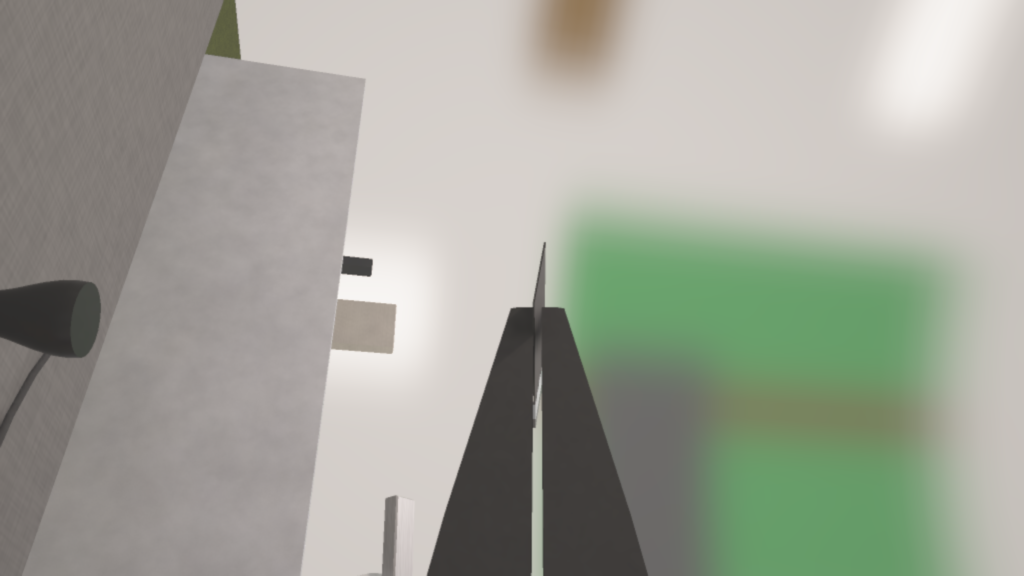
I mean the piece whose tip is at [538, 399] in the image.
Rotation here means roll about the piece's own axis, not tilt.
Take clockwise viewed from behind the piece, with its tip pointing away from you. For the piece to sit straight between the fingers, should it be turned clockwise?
no
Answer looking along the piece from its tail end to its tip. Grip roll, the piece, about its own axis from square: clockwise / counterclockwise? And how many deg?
clockwise, 8°
